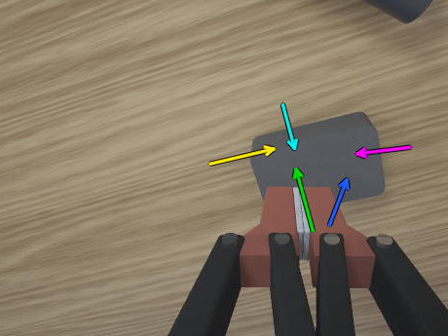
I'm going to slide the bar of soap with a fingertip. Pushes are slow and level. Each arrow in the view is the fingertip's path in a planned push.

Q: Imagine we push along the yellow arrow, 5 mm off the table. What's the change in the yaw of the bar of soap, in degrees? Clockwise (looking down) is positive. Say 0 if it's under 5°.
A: 15
